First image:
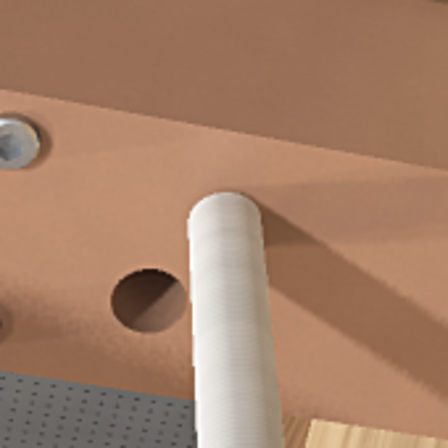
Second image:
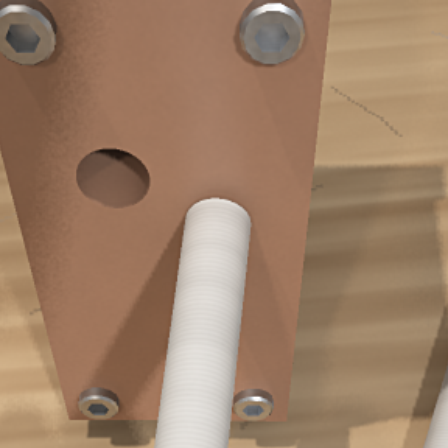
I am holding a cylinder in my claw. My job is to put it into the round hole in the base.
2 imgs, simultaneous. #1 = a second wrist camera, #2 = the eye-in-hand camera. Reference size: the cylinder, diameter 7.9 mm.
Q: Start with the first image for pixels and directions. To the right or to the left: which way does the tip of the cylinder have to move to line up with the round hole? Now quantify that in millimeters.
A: 7.8 mm left

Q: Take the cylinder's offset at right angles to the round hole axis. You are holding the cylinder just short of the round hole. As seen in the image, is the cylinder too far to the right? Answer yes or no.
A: Yes

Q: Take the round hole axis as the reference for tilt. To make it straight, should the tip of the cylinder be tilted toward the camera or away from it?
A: The tip should be tilted 5° away from the camera.

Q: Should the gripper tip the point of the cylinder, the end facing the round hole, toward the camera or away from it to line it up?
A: Away from it
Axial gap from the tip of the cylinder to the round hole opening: 0.6 mm
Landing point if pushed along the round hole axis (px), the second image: (218, 219)
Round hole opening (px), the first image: (149, 301)
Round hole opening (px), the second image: (113, 179)
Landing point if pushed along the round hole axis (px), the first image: (224, 218)
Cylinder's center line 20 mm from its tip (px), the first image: (234, 351)

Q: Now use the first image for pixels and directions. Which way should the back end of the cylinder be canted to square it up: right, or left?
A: It should be canted left.

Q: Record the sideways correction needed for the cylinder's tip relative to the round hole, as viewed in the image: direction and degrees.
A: Right, 3°
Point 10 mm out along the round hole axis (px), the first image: (144, 358)
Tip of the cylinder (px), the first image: (224, 221)
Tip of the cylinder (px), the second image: (218, 222)
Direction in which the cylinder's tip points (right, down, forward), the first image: [-0.13, -0.42, 0.90]
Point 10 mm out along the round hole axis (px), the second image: (107, 244)
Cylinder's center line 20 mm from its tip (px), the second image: (201, 363)

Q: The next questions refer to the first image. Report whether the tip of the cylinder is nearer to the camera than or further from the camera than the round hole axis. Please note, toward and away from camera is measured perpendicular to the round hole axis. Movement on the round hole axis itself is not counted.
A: Nearer
